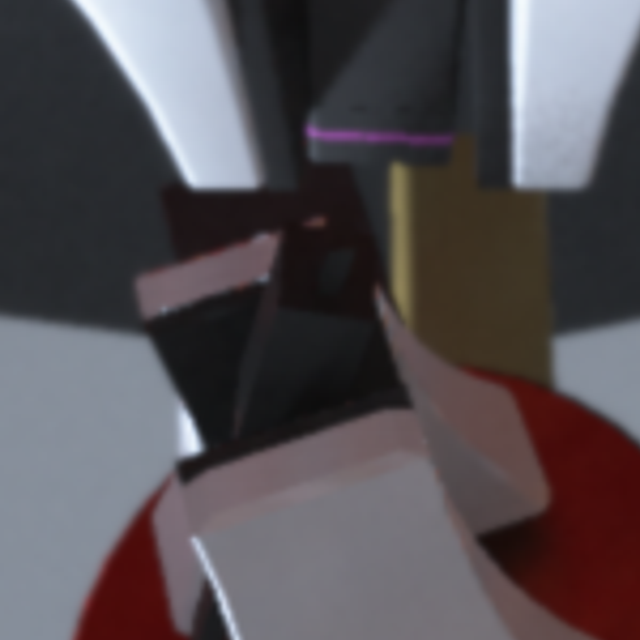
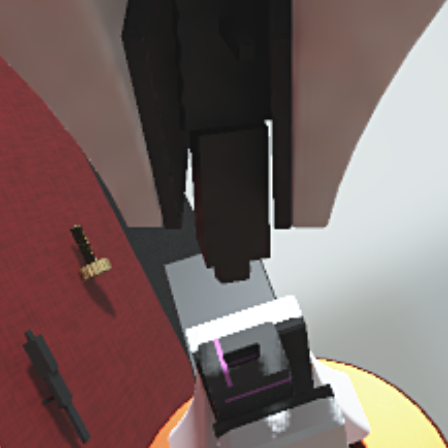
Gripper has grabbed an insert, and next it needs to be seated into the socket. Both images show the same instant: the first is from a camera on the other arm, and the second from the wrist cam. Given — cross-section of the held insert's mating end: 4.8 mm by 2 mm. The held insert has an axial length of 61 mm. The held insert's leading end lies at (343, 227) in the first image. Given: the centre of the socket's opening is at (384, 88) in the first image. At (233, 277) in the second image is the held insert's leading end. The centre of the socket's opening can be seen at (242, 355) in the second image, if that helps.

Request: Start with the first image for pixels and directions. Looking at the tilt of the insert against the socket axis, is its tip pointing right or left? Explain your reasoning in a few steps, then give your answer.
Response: Tip at (343, 227)
50 mm back along its center line: (219, 593)
If it were straight, that would be at (344, 509)
The difference has a component of 120.0 px left
At about 10.99 px/mm, that's 120.0 / 10.99 = 10.9 mm
Its back end leans asin(10.9 / 50) = 13° that way, so its tip points right
So: right
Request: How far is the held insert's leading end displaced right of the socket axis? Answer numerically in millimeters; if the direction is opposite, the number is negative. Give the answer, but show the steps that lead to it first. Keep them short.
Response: Tip at (343, 227), socket at (384, 88)
Gap along the axis ≈ 13.9 mm
Pushed straight in, it lands at (343, 108)
Its miss has a component of 40.7 px left
Scale that way ≈ 16.08 px/mm
Offset = 40.7 / 16.08 = 2.5 mm
So: -2.5
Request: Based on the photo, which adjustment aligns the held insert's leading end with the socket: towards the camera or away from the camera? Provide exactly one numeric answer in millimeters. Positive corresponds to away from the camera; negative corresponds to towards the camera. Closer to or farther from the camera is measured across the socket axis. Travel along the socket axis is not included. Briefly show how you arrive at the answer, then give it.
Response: The first image: tip at (343, 227), socket at (384, 88)
The second image: tip at (233, 277), socket at (242, 355)
Let g be the gap along the axis, d the offset away from the first image's camera, and s the offset to the right in the first image
s ≈ -2.5 mm
In the first image it looks 9.7 mm out along the axis: 0.6 g - 0.8 d - 0.02 s = 9.7
In the second image it looks 1.6 mm across the axis (right is positive): -1.0 d + 0.01 s = 1.6
Solving: g = 13.9 mm, d = -1.6 mm
So: 1.6
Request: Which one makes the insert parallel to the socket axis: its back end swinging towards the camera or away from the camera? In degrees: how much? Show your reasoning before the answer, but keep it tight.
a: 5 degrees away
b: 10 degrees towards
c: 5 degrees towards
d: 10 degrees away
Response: Tip at (343, 227)
50 mm back along its center line: (219, 593)
If it were straight, that would be at (344, 509)
The difference has a component of 90.9 px towards the camera
At about 10.53 px/mm, that's 90.9 / 10.53 = 8.6 mm
Its back end leans asin(8.6 / 50) = 10° that way, so its tip points away from the camera
So: d
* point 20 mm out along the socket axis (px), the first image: (378, 253)
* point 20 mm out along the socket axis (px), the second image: (217, 265)
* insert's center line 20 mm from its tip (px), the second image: (228, 140)
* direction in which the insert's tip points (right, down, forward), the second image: [-0.01, 0.86, 0.50]
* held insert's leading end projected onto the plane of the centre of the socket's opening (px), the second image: (249, 338)
